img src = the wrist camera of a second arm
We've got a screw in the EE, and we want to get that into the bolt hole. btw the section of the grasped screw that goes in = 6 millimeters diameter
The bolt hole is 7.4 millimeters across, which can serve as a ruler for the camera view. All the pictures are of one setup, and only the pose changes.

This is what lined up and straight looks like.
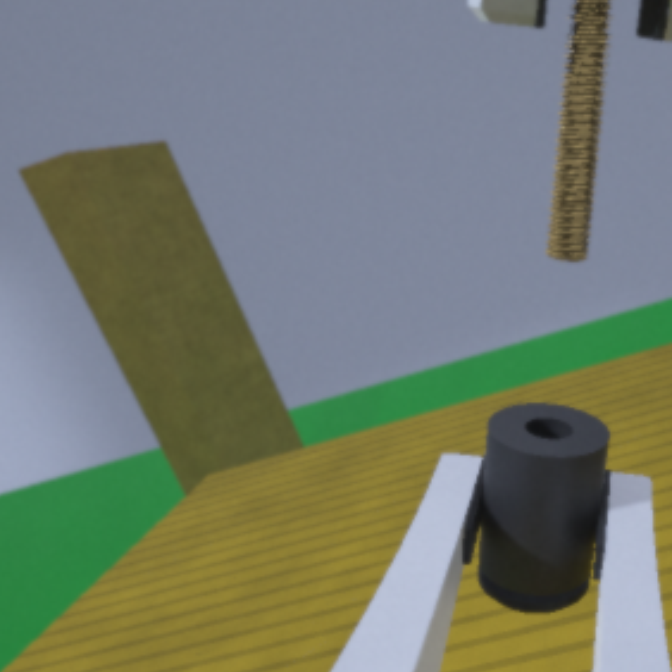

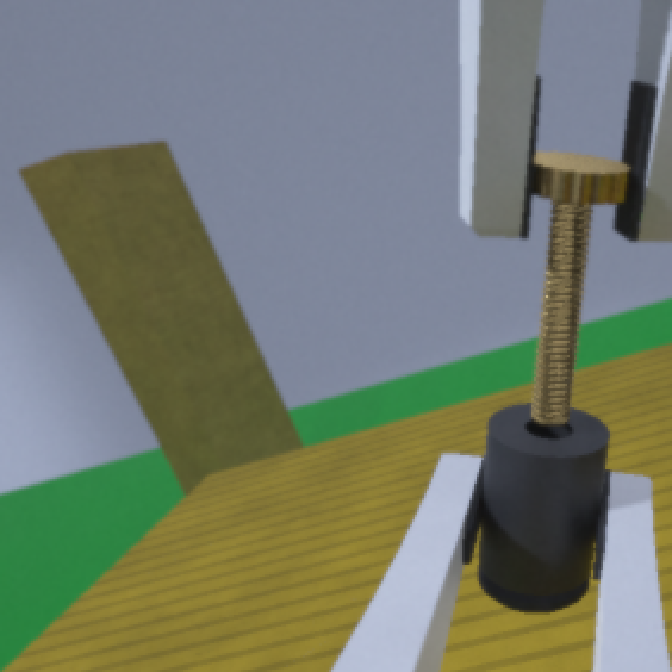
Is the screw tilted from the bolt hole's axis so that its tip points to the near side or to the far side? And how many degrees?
0°

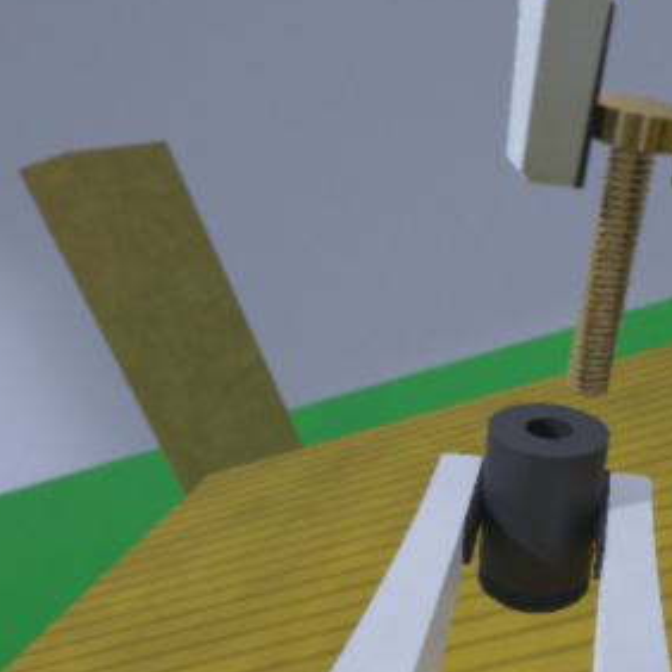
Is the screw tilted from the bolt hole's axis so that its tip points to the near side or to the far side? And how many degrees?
2° to the far side

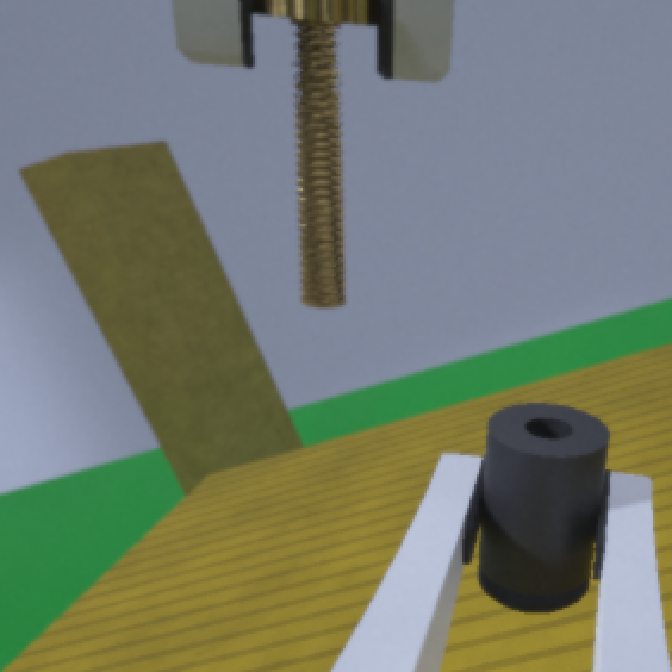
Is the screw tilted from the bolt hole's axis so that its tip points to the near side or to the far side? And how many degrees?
3° to the near side

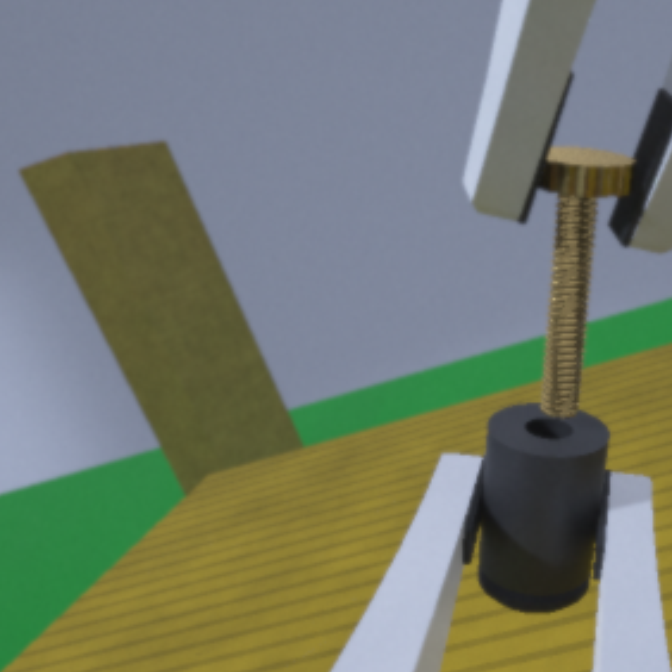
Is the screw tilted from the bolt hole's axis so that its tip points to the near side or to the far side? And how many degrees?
0°

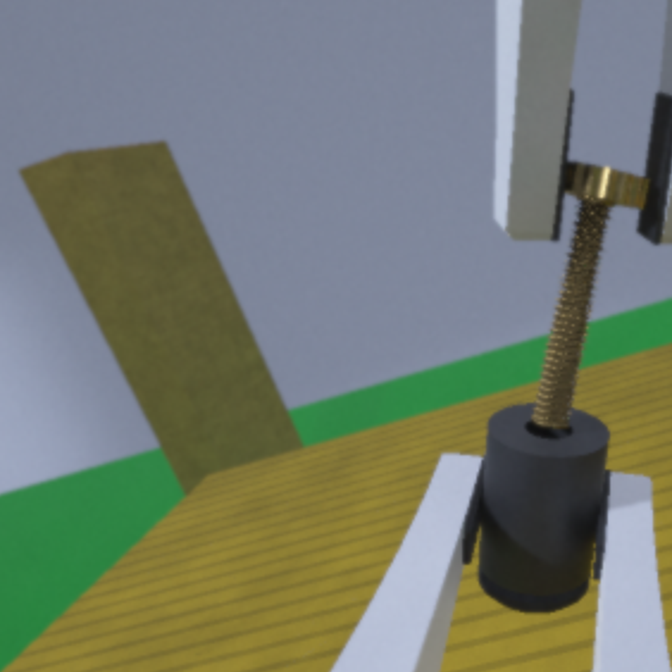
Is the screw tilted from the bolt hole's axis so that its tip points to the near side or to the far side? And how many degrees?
13° to the near side

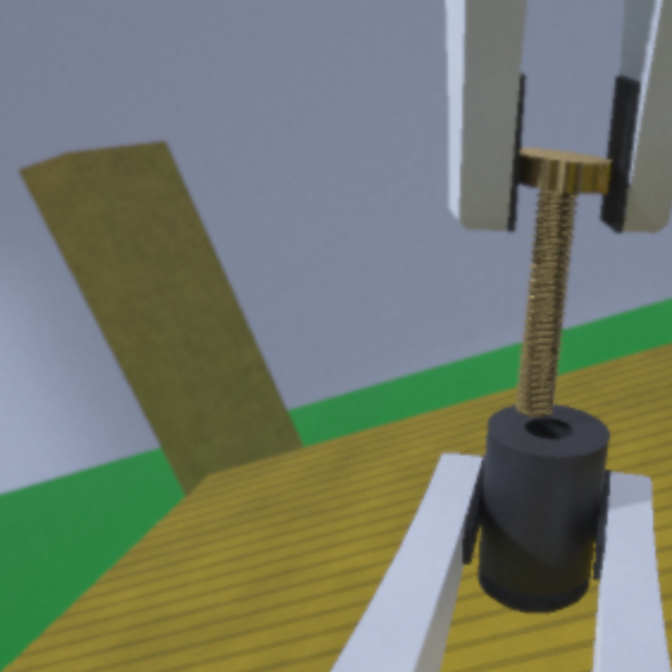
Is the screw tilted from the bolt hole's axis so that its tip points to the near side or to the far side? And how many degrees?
4° to the near side

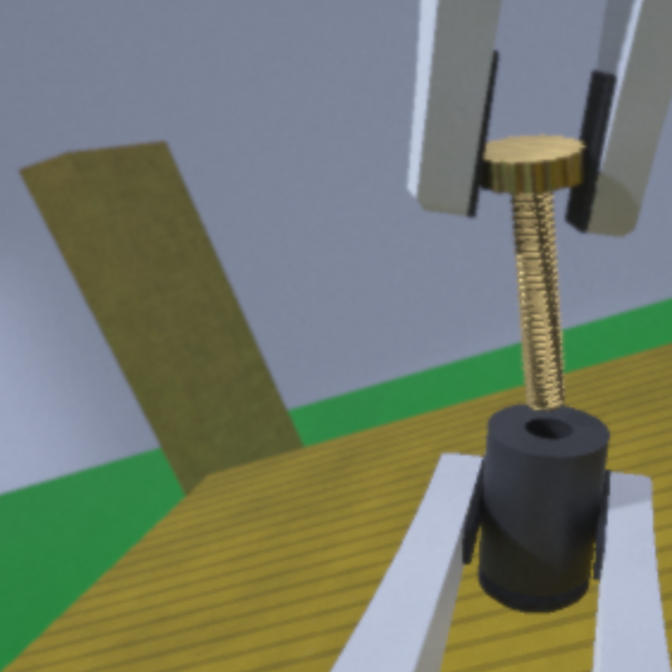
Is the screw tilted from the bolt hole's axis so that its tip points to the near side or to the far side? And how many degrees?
5° to the far side
